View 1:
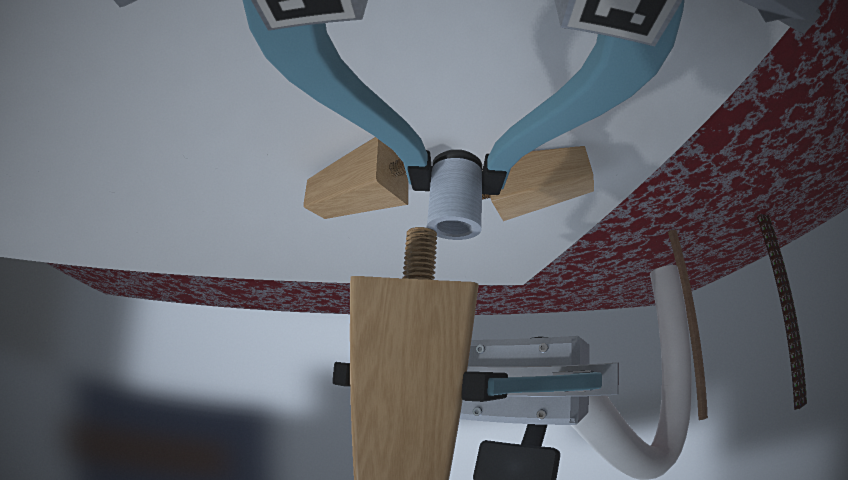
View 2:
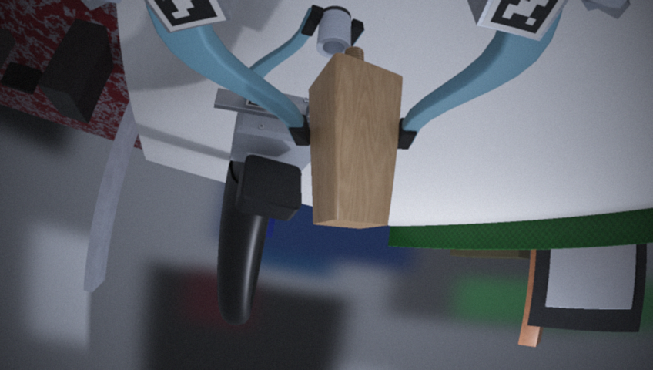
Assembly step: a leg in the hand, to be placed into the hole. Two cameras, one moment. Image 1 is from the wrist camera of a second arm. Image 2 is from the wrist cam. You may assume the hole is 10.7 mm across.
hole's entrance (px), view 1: [453, 229]
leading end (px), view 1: [422, 232]
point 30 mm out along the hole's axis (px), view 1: [447, 327]
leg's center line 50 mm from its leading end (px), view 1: [410, 396]
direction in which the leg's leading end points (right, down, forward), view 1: [0.07, -0.93, 0.36]
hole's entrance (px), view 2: [333, 48]
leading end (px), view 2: [354, 52]
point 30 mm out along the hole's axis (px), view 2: [330, 100]
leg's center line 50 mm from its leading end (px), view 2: [352, 143]
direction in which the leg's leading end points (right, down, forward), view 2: [0.06, -0.97, 0.24]
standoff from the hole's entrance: 0.0005 m
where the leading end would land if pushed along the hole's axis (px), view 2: [354, 51]
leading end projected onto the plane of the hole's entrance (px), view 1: [422, 231]
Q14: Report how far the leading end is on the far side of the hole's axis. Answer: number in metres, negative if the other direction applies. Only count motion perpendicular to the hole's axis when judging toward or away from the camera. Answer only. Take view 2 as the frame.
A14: 0.0015
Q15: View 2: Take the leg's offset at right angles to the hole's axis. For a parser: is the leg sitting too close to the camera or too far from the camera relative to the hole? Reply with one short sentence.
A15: It is too far from the camera.
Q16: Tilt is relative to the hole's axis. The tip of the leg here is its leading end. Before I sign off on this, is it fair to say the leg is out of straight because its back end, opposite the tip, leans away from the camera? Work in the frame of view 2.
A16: No
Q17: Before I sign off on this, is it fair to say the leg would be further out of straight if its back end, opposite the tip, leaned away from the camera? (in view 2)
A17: No
